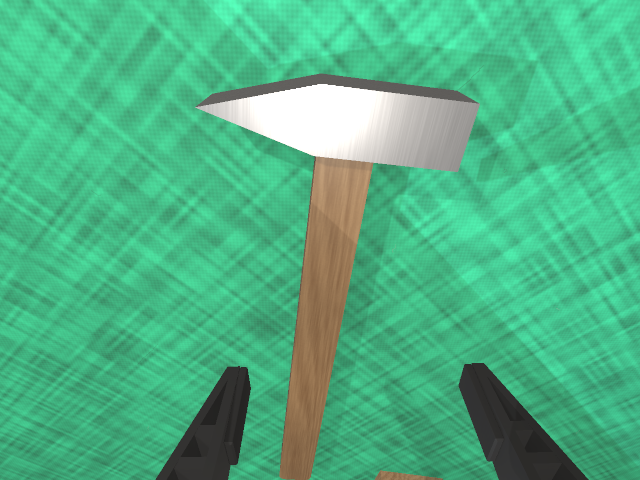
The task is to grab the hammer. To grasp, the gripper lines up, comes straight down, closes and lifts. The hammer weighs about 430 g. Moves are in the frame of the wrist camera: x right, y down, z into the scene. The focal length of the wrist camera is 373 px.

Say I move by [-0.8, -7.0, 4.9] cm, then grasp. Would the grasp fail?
No.
